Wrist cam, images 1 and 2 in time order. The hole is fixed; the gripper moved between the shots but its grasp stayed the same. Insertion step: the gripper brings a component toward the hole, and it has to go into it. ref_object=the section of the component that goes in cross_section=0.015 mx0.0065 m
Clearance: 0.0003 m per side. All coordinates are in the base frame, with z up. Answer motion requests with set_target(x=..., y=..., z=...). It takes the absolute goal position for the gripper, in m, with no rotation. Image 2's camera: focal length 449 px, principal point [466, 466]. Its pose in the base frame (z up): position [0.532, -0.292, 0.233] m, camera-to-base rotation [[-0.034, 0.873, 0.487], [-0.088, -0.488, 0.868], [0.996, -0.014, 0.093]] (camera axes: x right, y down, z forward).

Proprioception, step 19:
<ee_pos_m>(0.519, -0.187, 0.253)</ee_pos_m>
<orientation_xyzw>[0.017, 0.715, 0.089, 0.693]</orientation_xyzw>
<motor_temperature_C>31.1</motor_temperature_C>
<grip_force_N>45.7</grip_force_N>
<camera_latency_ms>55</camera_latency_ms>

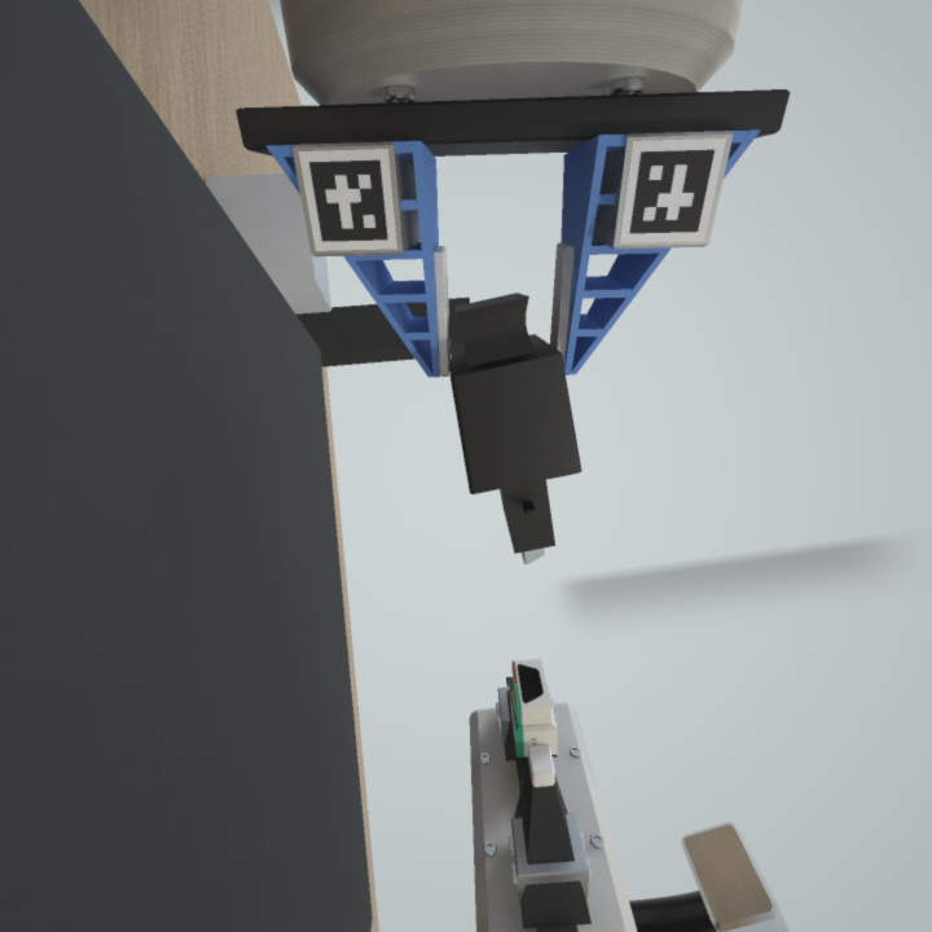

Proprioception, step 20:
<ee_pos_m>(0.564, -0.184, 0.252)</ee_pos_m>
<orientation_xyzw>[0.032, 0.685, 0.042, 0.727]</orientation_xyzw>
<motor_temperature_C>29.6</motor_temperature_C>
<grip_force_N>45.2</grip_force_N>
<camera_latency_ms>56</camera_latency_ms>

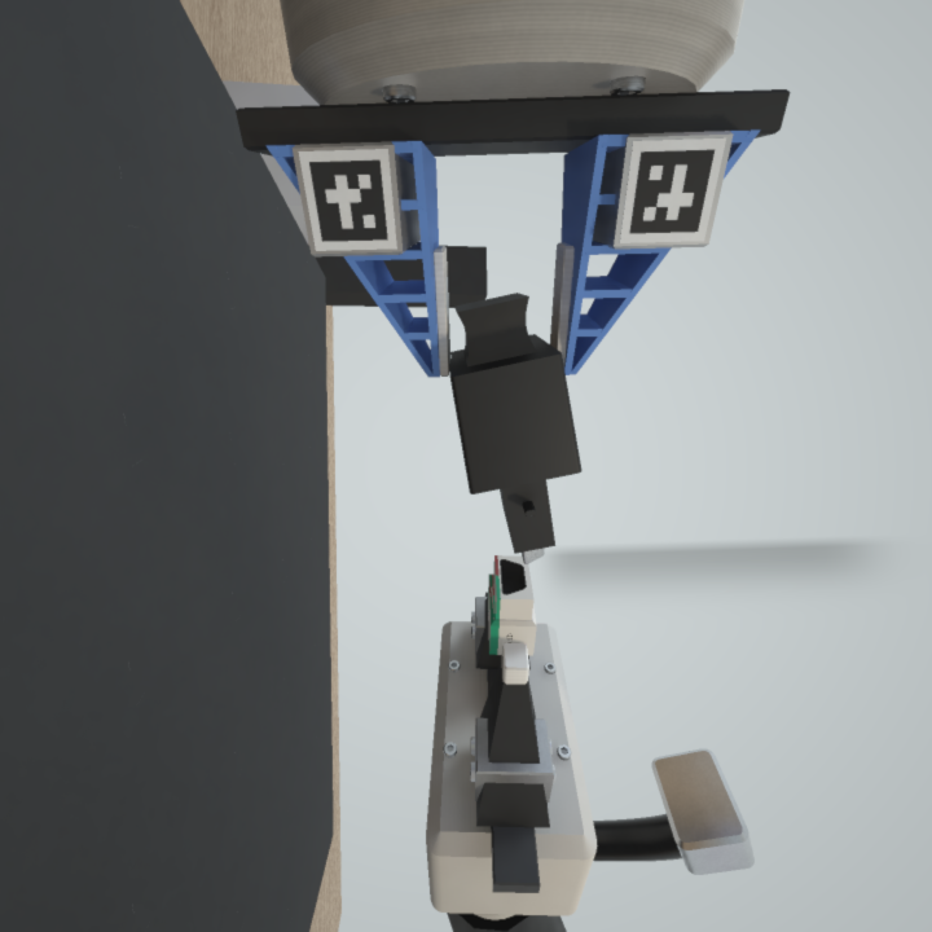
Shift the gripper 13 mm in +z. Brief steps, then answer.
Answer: Now at (0.564, -0.184, 0.252)
Move by (0.000, 0.000, 0.013)
x: 0.564 + 0.000 = 0.564
y: -0.184 + 0.000 = -0.184
z: 0.252 + 0.013 = 0.265
=> set_target(x=0.564, y=-0.184, z=0.265)
